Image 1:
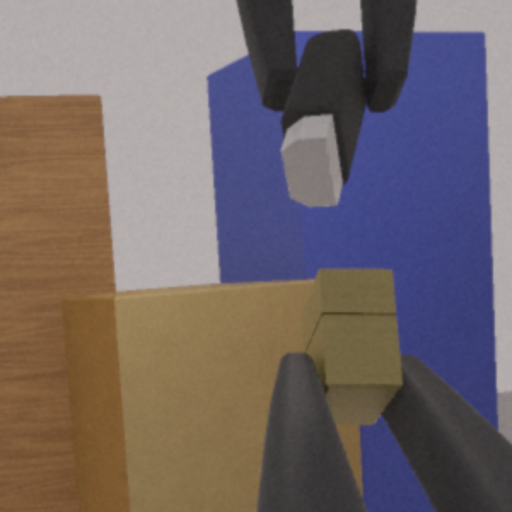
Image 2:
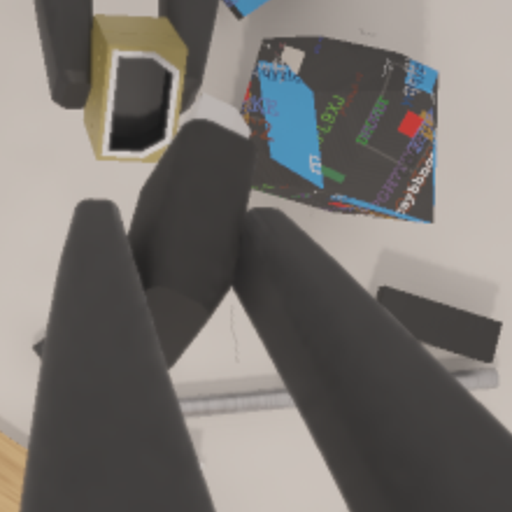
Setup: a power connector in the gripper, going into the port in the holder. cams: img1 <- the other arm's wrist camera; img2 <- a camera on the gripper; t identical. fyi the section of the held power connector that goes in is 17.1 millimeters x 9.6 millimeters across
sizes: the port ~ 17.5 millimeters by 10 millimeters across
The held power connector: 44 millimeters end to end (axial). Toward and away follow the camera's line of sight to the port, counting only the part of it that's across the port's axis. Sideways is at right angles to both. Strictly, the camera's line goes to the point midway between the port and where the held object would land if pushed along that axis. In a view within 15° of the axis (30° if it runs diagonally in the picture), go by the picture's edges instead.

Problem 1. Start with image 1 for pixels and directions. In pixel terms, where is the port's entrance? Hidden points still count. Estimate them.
(344, 293)
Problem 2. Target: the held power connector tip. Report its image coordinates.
(308, 174)
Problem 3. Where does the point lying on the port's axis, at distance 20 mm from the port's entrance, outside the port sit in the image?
(338, 206)
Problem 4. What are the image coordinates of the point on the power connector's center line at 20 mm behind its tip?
(323, 119)
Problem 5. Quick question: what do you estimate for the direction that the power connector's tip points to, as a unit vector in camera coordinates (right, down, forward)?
[-0.29, 0.74, -0.61]
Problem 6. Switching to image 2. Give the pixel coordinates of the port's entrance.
(141, 105)
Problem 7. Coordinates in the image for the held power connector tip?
(205, 142)
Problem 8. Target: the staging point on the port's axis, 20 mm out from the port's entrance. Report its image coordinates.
(158, 141)
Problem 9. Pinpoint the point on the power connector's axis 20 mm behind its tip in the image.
(185, 220)
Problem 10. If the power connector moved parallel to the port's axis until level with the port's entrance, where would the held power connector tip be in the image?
(178, 95)
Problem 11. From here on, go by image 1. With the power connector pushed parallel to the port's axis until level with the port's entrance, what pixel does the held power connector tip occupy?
(314, 288)
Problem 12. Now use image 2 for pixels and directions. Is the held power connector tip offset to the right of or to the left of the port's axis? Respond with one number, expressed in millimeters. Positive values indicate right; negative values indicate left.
6
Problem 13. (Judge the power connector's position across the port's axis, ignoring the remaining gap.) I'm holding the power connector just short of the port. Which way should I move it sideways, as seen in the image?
Left.
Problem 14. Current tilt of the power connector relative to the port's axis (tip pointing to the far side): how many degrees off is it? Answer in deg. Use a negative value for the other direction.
-8
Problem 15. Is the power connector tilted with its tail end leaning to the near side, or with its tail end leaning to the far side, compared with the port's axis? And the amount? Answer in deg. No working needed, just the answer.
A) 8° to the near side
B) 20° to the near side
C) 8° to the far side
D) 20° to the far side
C
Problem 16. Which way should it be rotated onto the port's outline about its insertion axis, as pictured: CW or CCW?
CCW
